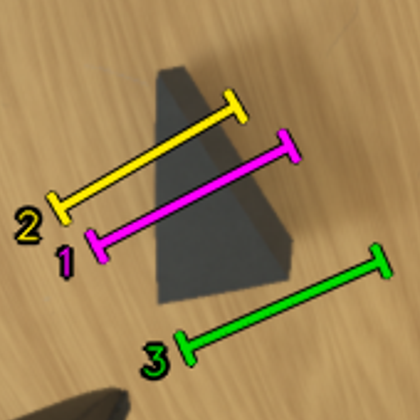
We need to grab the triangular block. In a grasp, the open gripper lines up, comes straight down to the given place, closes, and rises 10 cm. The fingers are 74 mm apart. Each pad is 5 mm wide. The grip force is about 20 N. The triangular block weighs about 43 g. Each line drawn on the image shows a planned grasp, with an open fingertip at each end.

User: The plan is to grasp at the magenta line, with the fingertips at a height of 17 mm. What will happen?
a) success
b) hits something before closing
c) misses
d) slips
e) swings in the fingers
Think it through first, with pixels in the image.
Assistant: Open fingertips: [96, 246] and [289, 146]
Way in: clear.
The fingers overlap it by 16 mm from their tips.
Width at the pads: 28 mm
Once gripped, the pads press on it about 20° from head-on.
Weight: about 43 g
Center of mass: [210, 207], 6 mm horizontally from the middle of where it's gripped
The pads can hold that.
Answer: a
